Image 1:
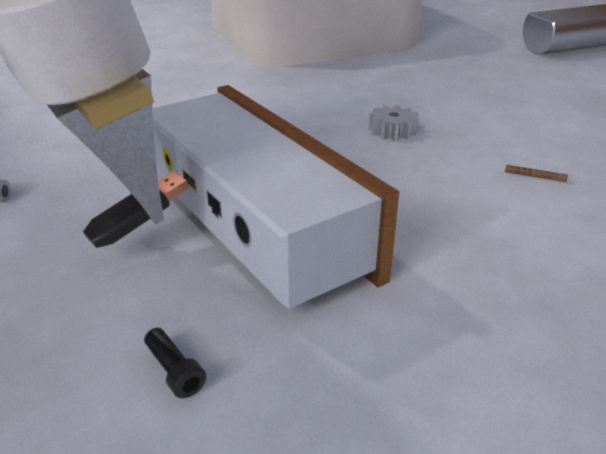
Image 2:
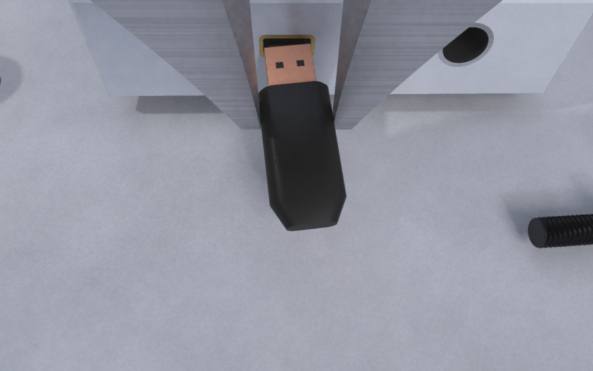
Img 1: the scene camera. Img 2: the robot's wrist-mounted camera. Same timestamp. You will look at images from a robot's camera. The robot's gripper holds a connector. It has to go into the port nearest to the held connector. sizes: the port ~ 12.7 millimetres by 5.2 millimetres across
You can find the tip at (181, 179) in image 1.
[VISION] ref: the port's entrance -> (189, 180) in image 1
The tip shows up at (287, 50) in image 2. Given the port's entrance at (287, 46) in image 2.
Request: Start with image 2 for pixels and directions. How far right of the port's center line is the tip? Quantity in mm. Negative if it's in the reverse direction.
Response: 0.1

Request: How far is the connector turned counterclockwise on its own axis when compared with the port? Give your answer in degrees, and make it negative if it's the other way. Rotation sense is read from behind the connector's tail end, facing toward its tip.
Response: 1

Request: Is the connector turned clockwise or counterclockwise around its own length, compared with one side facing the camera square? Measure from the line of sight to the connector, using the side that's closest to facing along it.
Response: Clockwise

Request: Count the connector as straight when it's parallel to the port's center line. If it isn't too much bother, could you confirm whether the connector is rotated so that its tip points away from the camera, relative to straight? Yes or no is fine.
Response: No

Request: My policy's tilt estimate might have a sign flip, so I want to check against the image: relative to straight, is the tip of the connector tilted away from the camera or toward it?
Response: The tip is tilted toward the camera.

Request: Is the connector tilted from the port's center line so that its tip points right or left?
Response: Left

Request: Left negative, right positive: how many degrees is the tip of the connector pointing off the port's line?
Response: -5°

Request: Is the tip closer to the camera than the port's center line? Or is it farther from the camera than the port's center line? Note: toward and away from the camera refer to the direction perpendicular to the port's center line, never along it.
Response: Closer
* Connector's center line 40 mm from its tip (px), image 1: (104, 229)
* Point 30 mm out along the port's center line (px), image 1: (125, 199)
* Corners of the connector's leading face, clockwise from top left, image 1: (173, 170), (186, 180), (190, 187), (176, 178)
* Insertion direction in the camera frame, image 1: [0.83, -0.31, 0.47]
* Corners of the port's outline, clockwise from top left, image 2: (262, 38), (311, 38), (310, 54), (263, 54)
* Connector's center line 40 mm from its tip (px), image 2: (307, 196)
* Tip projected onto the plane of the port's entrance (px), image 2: (287, 41)
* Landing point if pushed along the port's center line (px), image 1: (189, 177)
